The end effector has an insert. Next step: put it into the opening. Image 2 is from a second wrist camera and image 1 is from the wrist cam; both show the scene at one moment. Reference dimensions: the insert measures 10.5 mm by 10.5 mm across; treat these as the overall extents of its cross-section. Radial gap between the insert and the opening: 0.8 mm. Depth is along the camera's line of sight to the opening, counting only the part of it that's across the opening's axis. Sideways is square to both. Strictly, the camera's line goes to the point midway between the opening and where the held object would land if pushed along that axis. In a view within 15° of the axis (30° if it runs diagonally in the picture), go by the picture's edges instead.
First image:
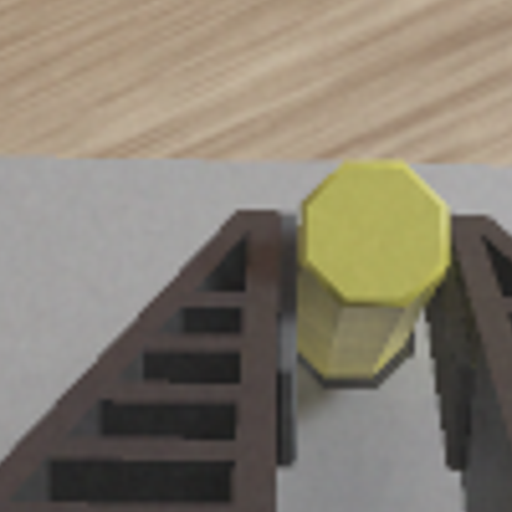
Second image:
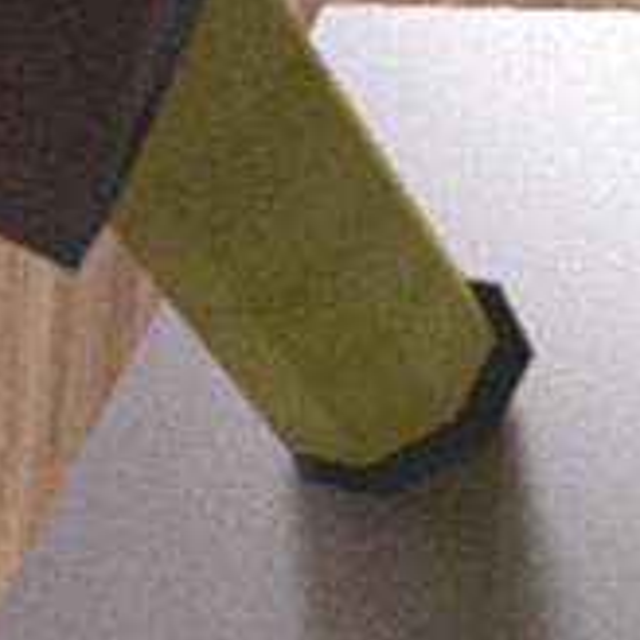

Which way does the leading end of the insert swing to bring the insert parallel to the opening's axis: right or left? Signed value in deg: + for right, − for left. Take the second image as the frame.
0

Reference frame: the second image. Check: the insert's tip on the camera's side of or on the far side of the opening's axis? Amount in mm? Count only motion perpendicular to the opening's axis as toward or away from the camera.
0 mm
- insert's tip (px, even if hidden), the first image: [347, 321]
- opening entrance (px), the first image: [350, 325]
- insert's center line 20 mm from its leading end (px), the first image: [358, 286]
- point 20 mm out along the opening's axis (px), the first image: [360, 291]
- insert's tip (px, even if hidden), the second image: [380, 370]
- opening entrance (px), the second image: [400, 382]
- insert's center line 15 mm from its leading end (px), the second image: [236, 170]
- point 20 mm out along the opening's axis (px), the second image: [204, 111]
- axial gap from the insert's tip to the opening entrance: 1 mm
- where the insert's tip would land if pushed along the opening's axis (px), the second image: [392, 387]
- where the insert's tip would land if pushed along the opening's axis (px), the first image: [347, 323]
